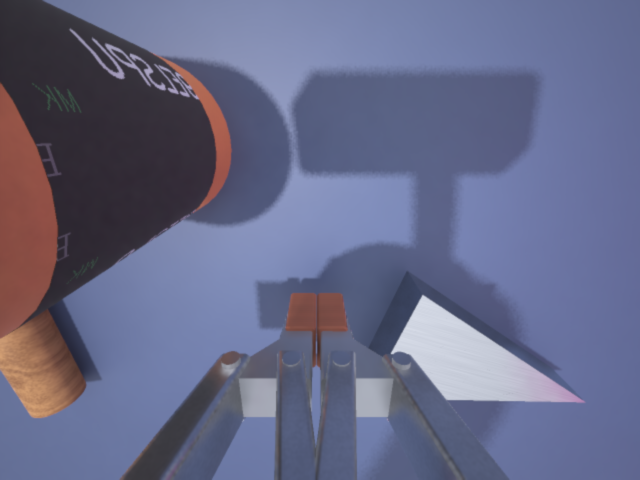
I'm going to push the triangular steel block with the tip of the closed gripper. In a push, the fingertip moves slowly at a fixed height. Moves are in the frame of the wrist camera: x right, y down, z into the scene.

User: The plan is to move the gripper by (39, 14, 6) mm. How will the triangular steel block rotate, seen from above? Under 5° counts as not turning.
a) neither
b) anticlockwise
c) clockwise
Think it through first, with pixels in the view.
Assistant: The push goes from (316, 311) to (417, 343).
In the view, it goes mostly right.
The center of mass is at (450, 351). Projected to the push's height, it's at (453, 357).
The push's line passes through the center of mass.
Pushing right, through the center of mass, slides it with almost no turn.
Answer: a
